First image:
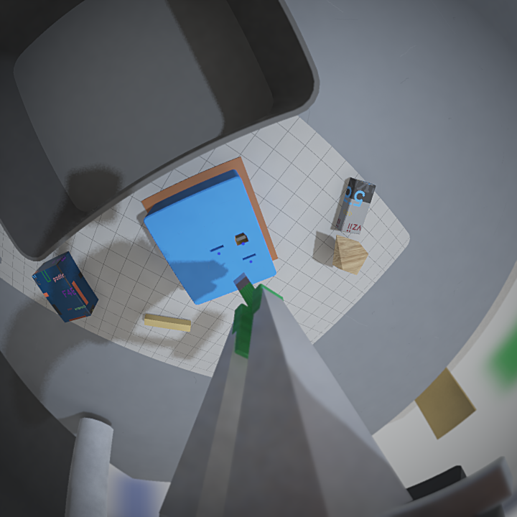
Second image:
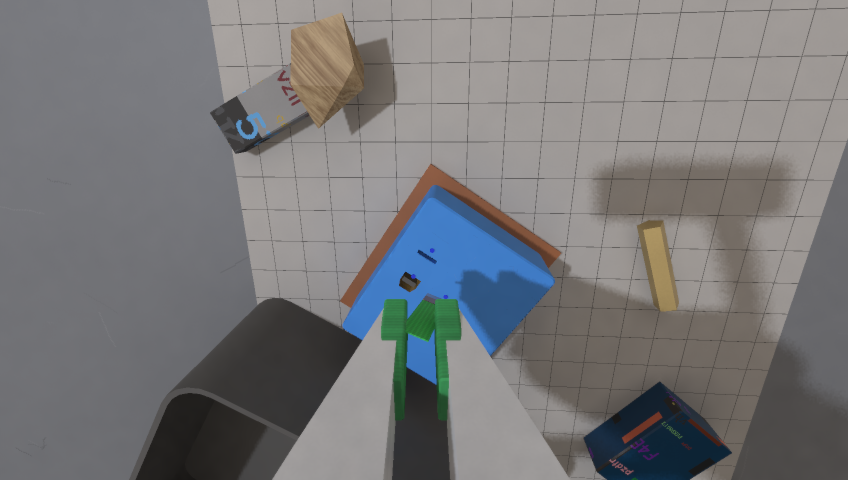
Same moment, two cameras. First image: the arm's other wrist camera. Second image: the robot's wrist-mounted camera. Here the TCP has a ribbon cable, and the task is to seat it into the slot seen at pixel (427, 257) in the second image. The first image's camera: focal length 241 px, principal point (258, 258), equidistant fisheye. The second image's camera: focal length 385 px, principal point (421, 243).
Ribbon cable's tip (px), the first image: (238, 276)
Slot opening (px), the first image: (248, 257)
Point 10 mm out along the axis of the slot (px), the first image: (251, 264)
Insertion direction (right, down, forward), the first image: [-0.18, -0.50, 0.85]
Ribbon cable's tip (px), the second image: (437, 297)
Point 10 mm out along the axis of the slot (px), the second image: (425, 266)
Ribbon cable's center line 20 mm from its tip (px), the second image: (428, 312)
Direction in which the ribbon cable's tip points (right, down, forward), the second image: [0.19, -0.10, 0.98]
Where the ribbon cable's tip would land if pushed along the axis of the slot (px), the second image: (439, 273)
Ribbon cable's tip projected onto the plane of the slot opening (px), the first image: (235, 257)
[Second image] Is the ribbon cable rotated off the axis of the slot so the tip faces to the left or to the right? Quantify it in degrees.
8° right
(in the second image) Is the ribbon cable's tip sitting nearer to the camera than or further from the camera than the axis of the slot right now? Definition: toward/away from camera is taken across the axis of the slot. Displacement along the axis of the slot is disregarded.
Further
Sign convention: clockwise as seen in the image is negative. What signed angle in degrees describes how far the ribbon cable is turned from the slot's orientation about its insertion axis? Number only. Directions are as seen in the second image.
15
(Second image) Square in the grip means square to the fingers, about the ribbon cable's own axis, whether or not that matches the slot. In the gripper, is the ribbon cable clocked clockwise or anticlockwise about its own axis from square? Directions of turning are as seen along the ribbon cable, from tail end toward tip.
Clockwise
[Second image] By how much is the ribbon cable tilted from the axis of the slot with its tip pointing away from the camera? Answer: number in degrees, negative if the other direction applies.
+12
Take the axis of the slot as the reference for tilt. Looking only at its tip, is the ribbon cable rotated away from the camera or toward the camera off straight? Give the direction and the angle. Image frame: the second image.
Away from the camera, 12°
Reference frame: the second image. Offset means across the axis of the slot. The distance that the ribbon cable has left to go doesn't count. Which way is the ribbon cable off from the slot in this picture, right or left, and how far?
Right, 6 mm
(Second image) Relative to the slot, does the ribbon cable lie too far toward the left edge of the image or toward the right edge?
It lies too far toward the right edge.
